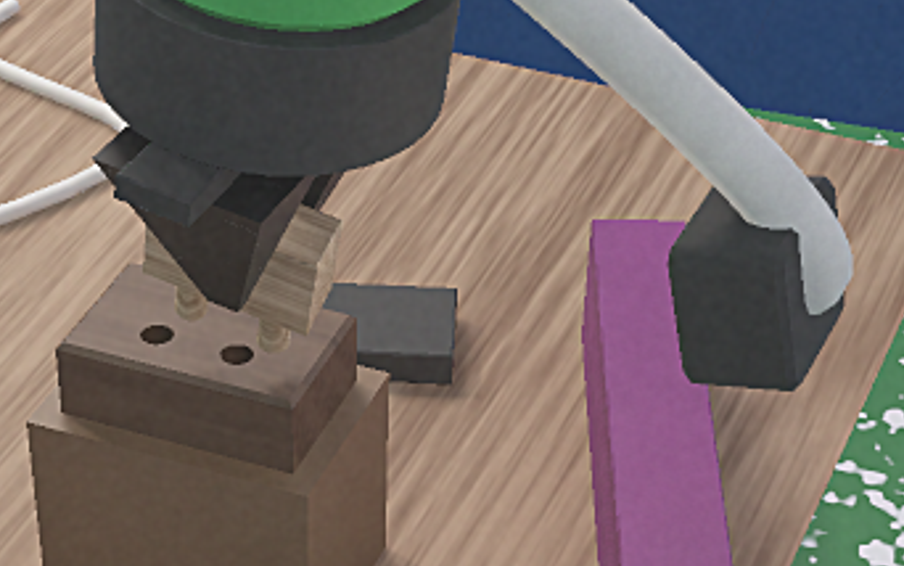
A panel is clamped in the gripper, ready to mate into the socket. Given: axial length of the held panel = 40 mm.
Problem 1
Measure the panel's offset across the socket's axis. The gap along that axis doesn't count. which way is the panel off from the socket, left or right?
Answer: right

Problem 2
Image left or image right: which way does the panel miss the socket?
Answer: Image right

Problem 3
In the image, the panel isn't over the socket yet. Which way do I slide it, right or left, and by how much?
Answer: Left, 8.2 mm

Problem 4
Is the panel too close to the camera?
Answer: Yes.

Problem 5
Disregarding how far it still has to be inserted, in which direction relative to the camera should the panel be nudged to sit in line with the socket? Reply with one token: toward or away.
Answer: away

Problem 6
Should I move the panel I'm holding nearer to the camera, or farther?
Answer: I should move it farther.

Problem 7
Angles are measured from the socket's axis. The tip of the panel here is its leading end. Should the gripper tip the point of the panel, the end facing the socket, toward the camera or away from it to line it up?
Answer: Toward the camera

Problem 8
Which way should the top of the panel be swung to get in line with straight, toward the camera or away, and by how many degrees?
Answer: Away from the camera, 17°

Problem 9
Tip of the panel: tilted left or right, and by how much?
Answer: Left by 5°

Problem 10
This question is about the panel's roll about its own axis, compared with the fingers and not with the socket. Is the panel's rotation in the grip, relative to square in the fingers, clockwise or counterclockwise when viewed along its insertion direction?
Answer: Counterclockwise

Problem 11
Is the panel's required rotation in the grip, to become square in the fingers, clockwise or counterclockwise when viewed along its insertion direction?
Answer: Clockwise

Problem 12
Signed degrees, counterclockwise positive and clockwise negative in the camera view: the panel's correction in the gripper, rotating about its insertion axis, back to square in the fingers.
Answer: -7°
